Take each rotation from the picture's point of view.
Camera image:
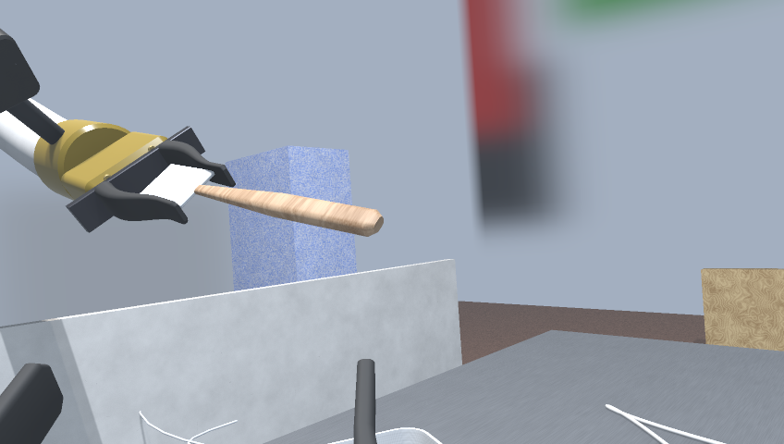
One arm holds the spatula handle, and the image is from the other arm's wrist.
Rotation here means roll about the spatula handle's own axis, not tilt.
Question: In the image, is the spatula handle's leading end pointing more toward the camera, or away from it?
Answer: toward
